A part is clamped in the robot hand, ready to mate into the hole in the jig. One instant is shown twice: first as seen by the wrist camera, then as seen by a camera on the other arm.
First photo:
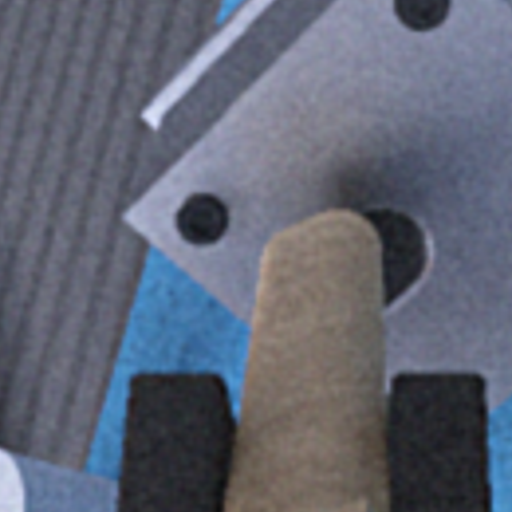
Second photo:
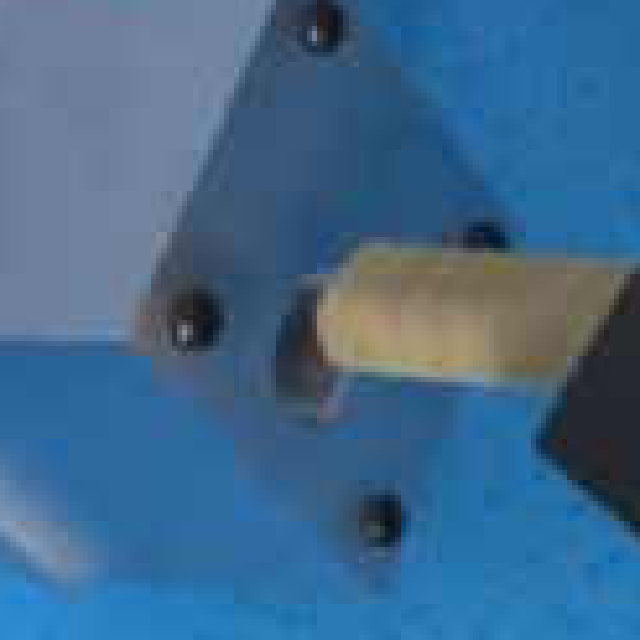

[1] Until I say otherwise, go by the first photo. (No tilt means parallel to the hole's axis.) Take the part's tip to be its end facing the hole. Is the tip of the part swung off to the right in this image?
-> Yes.
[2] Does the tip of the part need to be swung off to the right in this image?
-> No.
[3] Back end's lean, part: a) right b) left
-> b
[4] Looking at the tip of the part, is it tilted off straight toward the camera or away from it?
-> Toward
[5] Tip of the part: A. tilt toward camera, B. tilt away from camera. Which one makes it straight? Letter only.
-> B
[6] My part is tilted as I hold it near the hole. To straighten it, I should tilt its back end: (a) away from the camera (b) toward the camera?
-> b
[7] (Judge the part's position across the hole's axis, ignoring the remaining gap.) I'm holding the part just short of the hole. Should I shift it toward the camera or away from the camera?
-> I should shift it away from the camera.
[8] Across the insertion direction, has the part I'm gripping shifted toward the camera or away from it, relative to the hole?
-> It has shifted toward the camera.
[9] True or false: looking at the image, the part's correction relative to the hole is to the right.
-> True
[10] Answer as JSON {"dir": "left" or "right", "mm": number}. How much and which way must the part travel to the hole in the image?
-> {"dir": "right", "mm": 4.5}
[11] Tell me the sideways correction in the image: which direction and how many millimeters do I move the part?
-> Right, 4.5 mm
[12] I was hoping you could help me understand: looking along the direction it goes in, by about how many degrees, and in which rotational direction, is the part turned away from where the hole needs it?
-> 19° clockwise
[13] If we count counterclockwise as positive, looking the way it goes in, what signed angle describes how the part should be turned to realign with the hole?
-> 19°
